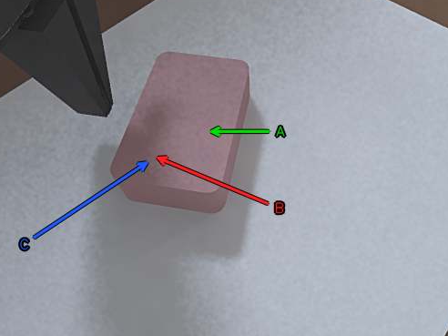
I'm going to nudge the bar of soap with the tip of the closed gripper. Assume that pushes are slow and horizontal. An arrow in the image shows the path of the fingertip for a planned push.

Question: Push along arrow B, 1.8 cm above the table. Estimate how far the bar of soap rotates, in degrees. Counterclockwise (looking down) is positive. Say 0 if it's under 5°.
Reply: -39
